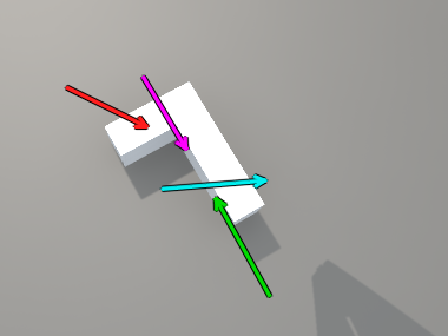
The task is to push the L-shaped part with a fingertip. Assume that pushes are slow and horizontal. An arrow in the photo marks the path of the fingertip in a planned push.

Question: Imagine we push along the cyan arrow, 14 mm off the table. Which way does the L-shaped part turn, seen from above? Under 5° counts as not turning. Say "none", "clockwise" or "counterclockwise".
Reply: counterclockwise
